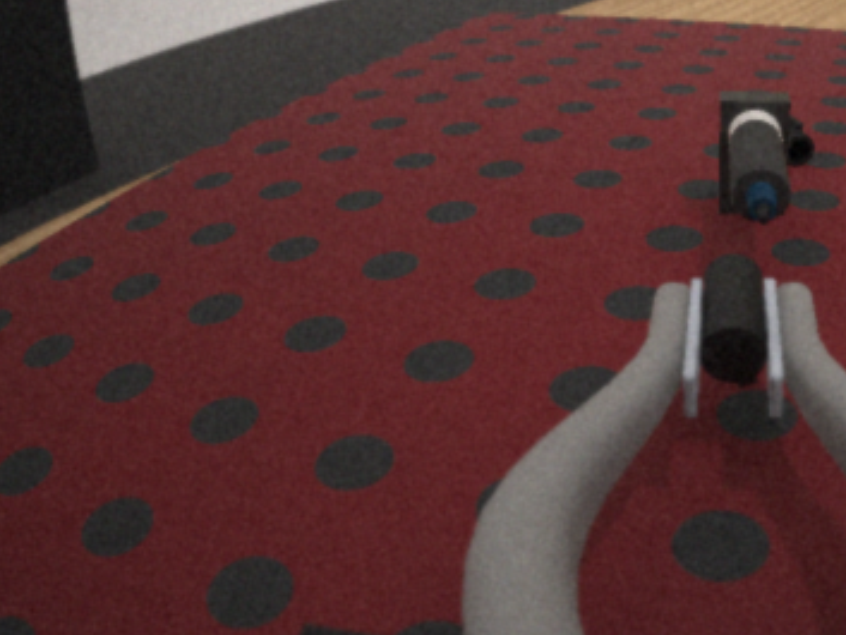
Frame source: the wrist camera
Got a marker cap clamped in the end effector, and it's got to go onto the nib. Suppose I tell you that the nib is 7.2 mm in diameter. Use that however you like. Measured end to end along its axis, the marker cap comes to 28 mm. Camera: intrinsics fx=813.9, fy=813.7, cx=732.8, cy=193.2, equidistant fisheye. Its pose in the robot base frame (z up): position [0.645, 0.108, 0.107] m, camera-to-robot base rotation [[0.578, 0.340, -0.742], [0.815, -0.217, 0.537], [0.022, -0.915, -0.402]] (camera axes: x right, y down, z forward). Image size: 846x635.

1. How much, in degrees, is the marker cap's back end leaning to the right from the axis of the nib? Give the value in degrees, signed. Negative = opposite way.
-1

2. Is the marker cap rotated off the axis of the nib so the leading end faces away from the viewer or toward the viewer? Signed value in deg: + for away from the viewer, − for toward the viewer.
0

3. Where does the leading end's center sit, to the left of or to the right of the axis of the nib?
left

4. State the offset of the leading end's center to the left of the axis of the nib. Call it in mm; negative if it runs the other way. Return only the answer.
7.6

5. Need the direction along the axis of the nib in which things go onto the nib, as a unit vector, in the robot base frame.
[-0.82, 0.57, 0.00]

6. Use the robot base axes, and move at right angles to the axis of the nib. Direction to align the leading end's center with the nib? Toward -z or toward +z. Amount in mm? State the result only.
+z, 4.5 mm

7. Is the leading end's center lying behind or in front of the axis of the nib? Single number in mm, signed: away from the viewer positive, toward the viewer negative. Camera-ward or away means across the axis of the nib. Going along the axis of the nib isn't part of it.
3.8

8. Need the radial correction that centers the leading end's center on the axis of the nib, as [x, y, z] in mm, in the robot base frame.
[4.1, 5.9, 4.5]

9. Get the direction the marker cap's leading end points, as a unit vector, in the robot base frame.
[-0.82, 0.58, 0.00]

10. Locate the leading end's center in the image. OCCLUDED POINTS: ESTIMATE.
[733, 279]

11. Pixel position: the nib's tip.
[763, 220]

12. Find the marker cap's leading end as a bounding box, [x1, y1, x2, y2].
[703, 253, 762, 304]

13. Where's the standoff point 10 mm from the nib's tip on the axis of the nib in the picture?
[766, 240]

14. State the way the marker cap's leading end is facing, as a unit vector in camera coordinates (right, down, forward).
[0.00, -0.40, 0.92]

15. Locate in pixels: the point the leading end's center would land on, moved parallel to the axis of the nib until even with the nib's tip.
[732, 238]
